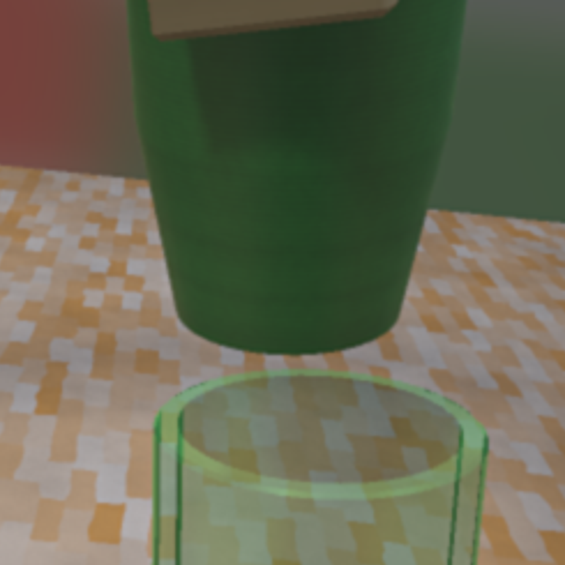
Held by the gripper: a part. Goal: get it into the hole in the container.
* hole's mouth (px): (318, 424)
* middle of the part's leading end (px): (286, 306)
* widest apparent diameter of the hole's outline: 285 px
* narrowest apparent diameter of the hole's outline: 107 px
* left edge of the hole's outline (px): (178, 416)
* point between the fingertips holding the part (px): (318, 3)
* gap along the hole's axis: 12 mm
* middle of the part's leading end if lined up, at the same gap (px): (326, 293)
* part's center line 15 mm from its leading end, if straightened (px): (294, 129)
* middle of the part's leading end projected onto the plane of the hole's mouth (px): (280, 439)
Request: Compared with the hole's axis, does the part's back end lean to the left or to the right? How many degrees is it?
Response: 0.9° left
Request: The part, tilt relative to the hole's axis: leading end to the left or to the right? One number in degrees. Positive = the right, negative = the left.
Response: 0.9
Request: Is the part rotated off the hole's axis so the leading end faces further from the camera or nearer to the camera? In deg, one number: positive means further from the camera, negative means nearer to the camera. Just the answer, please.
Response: 7.2
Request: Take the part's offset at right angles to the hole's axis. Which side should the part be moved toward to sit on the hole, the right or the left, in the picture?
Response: right
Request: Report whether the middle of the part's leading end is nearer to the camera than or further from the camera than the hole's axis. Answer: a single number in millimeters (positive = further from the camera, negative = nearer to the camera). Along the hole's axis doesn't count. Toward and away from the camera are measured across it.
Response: -4
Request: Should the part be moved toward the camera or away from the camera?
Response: away from the camera
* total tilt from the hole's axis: 7.2°
